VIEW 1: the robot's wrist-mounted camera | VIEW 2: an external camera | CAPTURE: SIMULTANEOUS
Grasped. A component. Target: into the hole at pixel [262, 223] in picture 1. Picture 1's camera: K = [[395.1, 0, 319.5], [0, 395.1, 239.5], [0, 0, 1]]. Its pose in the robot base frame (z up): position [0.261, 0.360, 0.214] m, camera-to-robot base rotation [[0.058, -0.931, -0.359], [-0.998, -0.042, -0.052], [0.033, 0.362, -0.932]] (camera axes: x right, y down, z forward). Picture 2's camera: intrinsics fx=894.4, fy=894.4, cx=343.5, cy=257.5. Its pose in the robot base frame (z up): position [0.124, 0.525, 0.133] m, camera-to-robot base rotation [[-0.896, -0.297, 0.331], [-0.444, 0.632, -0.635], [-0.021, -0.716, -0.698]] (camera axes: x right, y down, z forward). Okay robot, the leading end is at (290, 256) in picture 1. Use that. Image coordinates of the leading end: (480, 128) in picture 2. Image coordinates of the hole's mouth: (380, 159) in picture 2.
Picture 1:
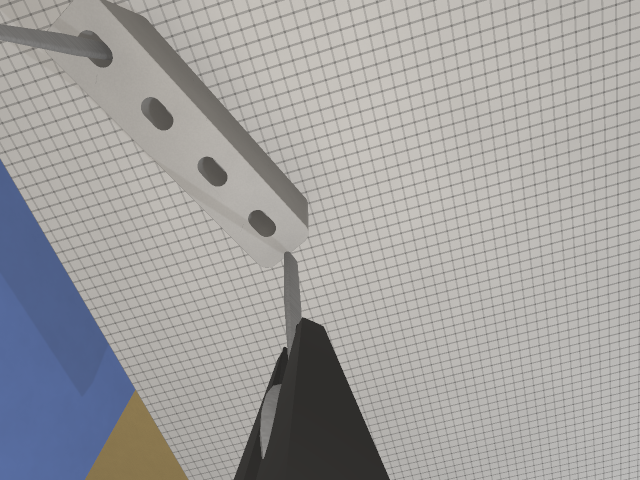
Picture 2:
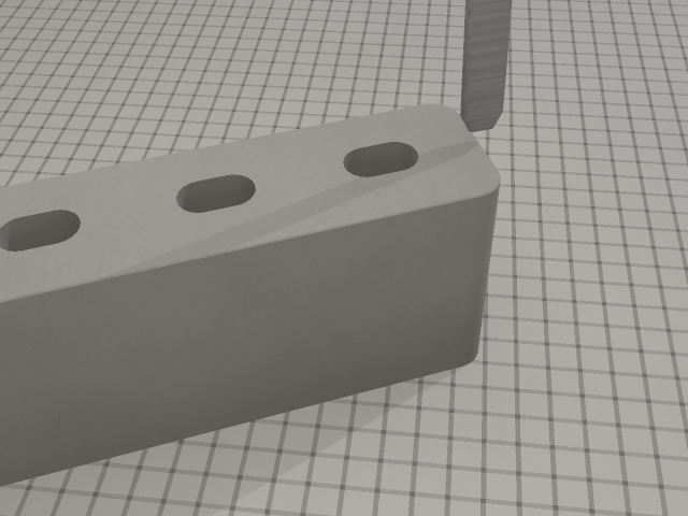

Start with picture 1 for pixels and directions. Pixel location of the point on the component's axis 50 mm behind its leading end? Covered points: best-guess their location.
(292, 296)

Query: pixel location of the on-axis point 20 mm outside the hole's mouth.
(258, 236)

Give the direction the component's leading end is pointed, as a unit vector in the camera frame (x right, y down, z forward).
[-0.08, -0.32, 0.95]

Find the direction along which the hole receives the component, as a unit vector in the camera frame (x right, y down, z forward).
[-0.03, -0.36, 0.93]

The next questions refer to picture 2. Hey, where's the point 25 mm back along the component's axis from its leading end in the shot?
(487, 25)

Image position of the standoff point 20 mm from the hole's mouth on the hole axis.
(381, 82)

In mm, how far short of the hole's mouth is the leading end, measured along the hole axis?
3 mm

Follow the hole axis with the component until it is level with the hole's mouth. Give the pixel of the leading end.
(479, 138)

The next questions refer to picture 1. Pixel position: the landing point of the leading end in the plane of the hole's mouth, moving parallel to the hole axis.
(290, 253)

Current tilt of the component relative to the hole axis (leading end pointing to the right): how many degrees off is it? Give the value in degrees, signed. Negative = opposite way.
-2

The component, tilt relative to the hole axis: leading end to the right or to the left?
Left

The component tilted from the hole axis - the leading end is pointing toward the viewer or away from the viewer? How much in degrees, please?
Away, 3°

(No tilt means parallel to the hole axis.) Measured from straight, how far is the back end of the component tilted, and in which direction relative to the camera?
3°, toward the camera

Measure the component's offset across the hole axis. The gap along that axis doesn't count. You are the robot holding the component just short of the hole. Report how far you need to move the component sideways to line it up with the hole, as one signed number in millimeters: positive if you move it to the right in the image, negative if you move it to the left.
-19 mm

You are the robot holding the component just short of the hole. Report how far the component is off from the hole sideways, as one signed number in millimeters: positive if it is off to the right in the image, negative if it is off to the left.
+19 mm

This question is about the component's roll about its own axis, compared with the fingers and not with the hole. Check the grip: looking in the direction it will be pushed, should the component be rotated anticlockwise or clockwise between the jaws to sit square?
It should be rotated anticlockwise between the jaws.

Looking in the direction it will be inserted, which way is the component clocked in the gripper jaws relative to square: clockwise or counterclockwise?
Clockwise

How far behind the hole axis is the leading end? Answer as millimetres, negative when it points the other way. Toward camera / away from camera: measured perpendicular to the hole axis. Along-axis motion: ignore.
15

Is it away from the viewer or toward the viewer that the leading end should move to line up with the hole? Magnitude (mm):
Toward, 15 mm
